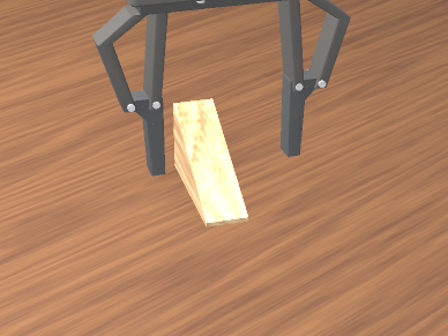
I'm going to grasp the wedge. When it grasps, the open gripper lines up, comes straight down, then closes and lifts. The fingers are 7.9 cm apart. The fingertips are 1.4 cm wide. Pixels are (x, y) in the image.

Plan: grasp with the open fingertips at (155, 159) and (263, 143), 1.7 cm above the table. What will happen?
It's held firmly, and lifts cleanly.
